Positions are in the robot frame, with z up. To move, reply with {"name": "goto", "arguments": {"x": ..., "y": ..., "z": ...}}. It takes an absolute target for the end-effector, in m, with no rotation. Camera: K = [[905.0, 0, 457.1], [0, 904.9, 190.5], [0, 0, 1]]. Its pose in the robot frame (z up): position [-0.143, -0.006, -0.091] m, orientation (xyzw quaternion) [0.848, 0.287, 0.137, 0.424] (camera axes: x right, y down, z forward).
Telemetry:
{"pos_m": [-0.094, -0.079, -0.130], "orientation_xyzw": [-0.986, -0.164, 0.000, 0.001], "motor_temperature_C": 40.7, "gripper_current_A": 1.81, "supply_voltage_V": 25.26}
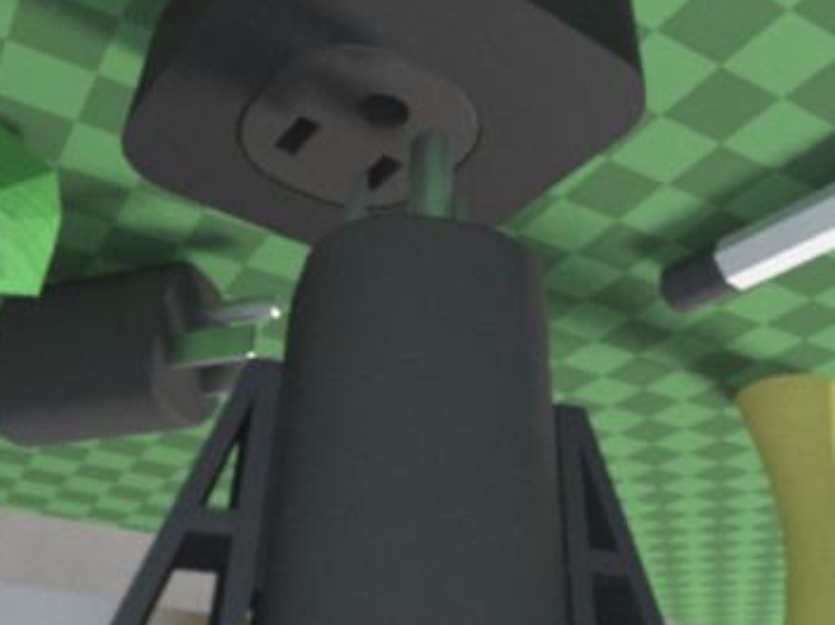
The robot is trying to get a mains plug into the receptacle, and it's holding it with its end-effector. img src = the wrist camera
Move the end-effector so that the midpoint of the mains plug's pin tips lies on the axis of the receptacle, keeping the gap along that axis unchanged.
{"name": "goto", "arguments": {"x": -0.099, "y": -0.086, "z": -0.130}}
